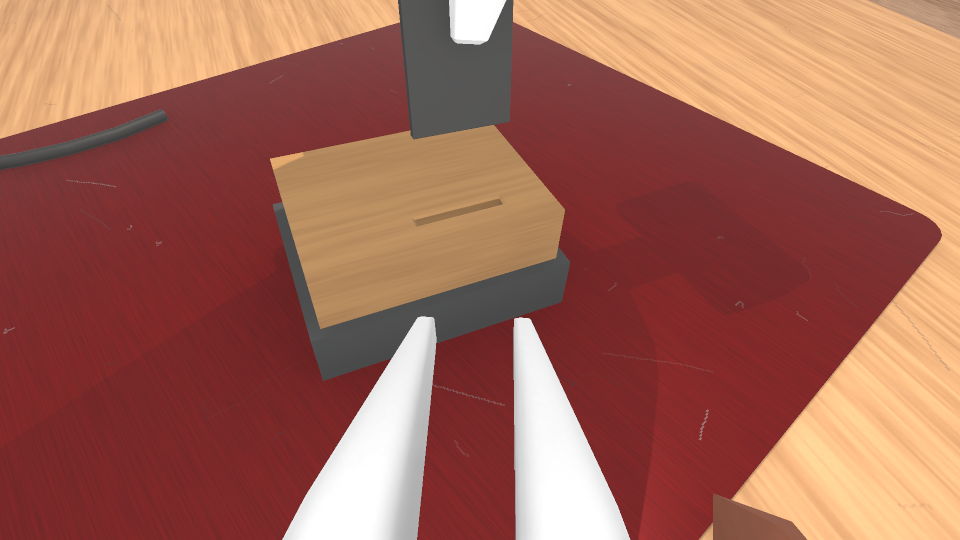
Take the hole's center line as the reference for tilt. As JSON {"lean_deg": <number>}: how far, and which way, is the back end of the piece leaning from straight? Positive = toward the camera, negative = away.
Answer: {"lean_deg": -6.3}
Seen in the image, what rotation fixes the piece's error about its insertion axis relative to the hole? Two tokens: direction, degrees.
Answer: anticlockwise 1.9
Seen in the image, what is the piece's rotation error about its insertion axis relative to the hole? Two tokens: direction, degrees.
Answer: clockwise 1.9
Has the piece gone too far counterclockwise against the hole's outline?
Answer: No
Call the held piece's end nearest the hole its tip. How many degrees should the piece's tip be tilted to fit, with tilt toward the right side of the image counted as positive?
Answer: -2.1°
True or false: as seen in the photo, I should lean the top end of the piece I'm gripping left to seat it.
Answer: False
